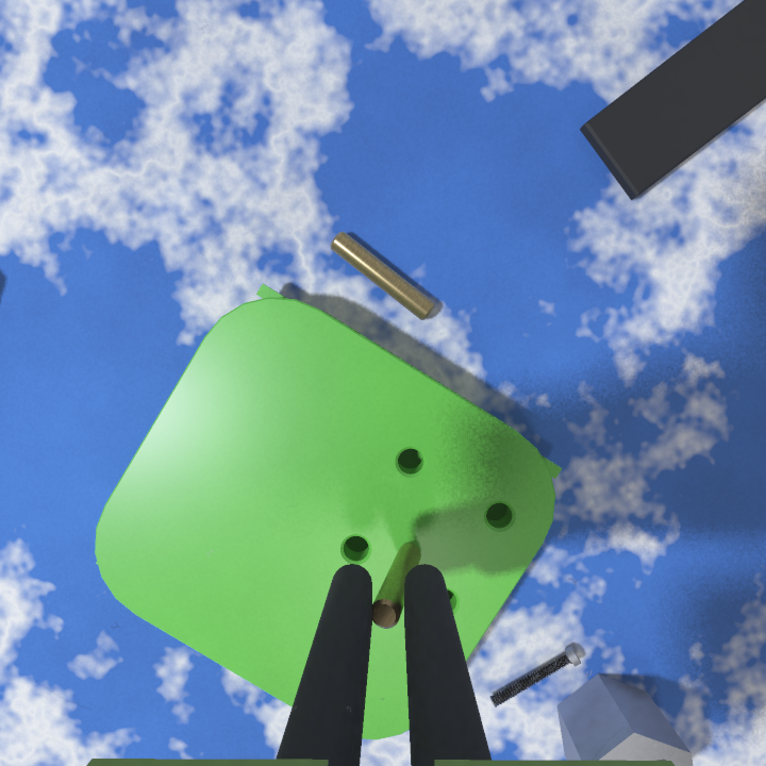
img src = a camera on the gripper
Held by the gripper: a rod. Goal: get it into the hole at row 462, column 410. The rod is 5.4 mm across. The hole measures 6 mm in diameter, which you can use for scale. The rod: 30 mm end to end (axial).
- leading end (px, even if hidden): (409, 553)
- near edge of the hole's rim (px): (409, 449)
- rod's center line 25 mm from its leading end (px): (389, 603)
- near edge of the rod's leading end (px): (409, 544)
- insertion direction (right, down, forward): [0.00, -0.06, 1.00]
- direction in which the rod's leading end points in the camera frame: [0.18, -0.05, 0.98]

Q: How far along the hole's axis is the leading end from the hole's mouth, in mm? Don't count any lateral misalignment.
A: Hard to tell from nearly end-on: probably 0 to 4 mm. A side view would help.
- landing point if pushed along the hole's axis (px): (409, 552)
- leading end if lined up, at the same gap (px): (410, 462)

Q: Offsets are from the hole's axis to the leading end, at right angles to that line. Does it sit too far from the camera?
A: Yes.

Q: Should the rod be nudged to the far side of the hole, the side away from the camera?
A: No

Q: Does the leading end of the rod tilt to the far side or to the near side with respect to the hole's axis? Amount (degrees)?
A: far side, 2 degrees

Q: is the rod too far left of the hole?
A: yes
